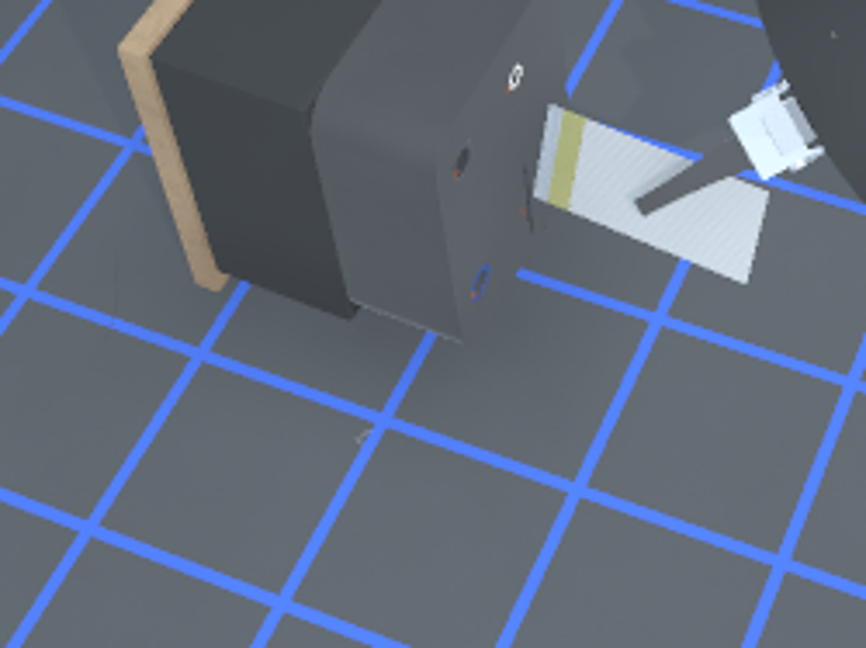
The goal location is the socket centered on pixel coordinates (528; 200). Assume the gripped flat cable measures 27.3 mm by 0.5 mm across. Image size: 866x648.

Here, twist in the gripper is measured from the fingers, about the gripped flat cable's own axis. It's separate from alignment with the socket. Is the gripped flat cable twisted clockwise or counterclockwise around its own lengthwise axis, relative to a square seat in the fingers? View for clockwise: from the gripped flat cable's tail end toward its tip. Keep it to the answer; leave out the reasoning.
Counterclockwise
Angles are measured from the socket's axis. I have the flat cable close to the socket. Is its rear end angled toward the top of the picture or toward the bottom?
Bottom
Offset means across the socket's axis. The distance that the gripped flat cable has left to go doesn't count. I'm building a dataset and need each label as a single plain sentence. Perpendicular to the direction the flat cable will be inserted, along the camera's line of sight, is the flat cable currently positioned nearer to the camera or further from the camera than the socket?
It is positioned nearer to the camera.
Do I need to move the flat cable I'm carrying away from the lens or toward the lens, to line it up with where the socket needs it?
I need to move it away from the lens.
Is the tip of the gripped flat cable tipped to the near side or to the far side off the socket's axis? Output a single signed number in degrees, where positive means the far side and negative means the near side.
0
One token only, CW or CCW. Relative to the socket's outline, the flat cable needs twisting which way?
CCW
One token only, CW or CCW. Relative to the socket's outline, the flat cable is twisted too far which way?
CW
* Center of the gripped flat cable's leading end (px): (541, 150)
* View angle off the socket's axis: 72°
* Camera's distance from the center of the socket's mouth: 51.3 cm
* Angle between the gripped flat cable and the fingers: 49°
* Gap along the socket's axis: 2 mm
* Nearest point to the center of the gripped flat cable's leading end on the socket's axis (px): (535, 203)
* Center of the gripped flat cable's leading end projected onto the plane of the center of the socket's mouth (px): (535, 148)
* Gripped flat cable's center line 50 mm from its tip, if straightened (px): (727, 214)
